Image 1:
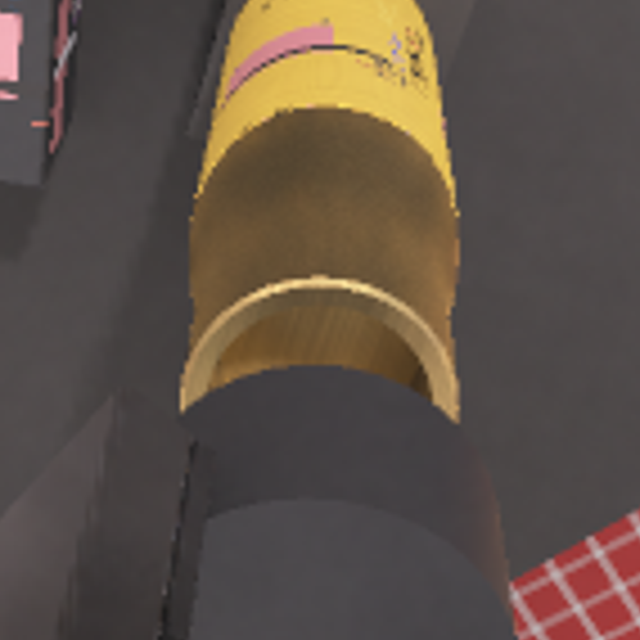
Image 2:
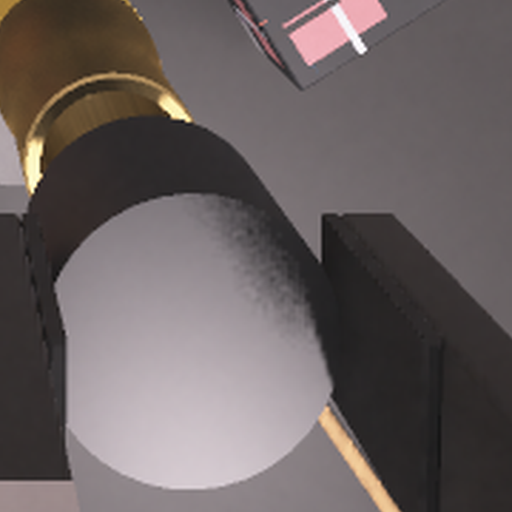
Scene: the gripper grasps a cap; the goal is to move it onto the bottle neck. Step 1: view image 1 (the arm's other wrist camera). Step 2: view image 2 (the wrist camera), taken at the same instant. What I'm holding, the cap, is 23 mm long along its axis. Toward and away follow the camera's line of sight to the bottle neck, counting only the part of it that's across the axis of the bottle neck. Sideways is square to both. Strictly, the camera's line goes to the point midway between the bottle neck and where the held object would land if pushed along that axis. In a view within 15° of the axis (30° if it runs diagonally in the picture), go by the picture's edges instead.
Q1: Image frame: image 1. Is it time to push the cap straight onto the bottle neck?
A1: Yes. It's lined up and straight, so slide it straight on.
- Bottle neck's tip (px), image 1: [318, 413]
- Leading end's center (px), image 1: [312, 533]
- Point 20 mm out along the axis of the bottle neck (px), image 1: [315, 514]
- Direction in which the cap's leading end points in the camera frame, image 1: [0.05, -0.58, 0.81]
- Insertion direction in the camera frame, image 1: [0.06, -0.58, 0.81]
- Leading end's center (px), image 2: [147, 238]
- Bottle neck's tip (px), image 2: [114, 164]
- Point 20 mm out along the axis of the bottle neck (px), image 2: [142, 229]
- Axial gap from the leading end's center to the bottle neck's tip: 23.1 mm
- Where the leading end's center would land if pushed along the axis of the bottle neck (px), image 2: [115, 163]
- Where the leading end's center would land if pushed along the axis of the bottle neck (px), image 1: [316, 414]

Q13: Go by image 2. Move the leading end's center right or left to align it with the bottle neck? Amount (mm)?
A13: Left, 0.2 mm
